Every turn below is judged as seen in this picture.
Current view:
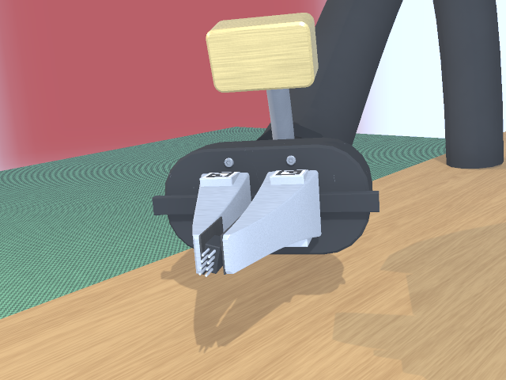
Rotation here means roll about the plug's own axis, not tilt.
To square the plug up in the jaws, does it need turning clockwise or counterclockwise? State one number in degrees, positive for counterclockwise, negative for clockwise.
14
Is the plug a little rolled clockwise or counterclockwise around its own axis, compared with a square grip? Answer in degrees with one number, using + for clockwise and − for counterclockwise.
14
